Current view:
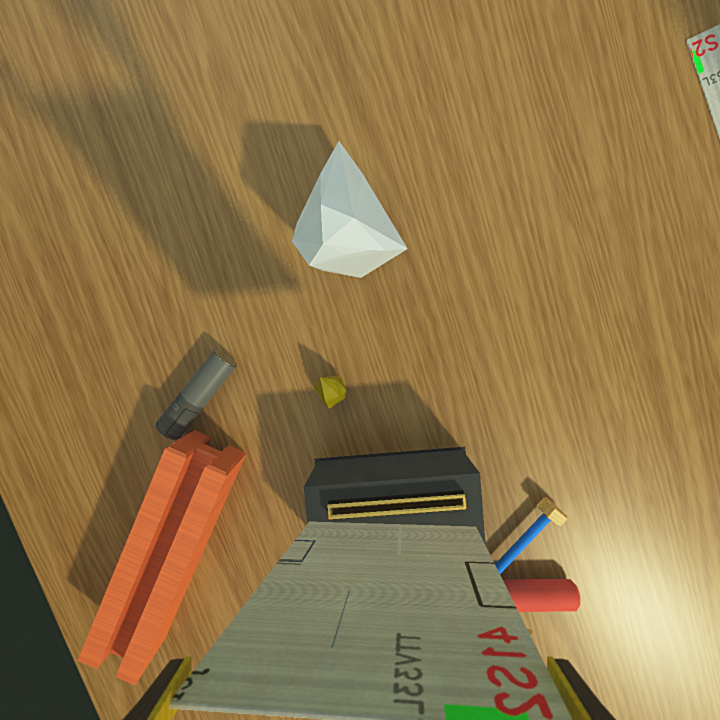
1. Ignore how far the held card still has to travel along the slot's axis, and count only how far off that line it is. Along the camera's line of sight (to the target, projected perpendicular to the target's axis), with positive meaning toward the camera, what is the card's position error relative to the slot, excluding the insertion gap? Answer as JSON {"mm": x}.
{"mm": 11.9}
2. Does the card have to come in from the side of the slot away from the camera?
No
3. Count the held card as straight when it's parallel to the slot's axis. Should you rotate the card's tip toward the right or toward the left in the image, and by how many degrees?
Toward the left, 3°
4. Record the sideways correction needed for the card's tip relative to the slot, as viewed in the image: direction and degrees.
Left, 3°
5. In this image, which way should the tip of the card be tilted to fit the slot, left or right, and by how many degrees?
Left, 3 degrees
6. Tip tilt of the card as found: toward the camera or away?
As found, the tip is tilted 7° away from the camera.
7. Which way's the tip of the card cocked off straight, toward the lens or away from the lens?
Away
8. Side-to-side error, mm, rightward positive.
-2.4 mm
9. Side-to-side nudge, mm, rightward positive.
2.4 mm
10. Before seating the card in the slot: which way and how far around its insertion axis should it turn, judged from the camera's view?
counterclockwise 5°
